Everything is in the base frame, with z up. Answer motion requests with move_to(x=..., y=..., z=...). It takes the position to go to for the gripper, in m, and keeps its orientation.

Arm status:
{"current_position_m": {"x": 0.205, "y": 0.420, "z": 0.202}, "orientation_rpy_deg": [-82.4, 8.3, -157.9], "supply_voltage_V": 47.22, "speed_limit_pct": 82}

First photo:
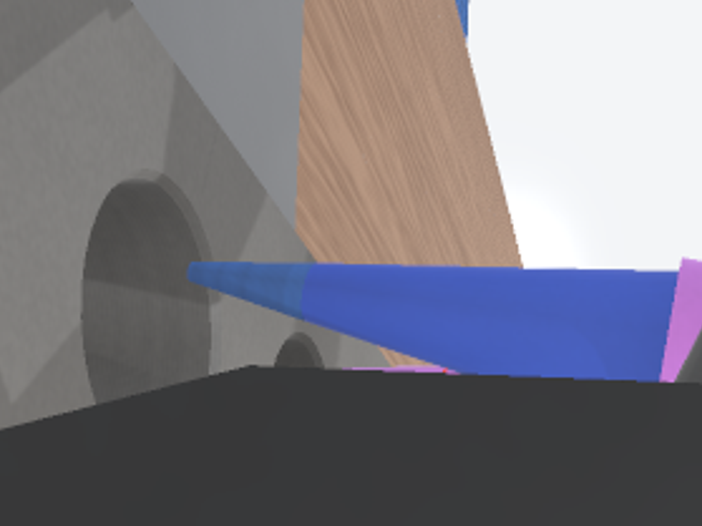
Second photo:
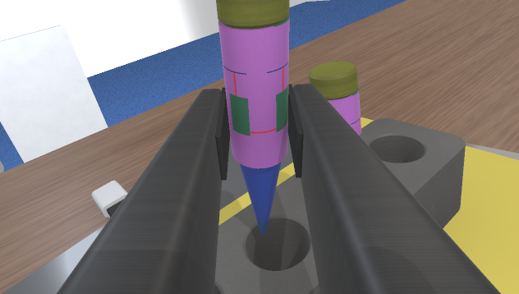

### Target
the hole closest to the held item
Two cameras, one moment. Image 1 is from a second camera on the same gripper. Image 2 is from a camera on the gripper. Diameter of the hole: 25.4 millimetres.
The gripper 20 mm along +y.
move_to(x=0.205, y=0.440, z=0.202)

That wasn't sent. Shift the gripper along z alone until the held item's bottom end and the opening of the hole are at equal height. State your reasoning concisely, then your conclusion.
Now at {"x": 0.205, "y": 0.420, "z": 0.202}
Move by {"x": 0.000, "y": 0.000, "z": -0.003}
x: 0.205 + 0.000 = 0.205
y: 0.420 + 0.000 = 0.420
z: 0.202 - 0.003 = 0.199
Final answer: move_to(x=0.205, y=0.420, z=0.199)
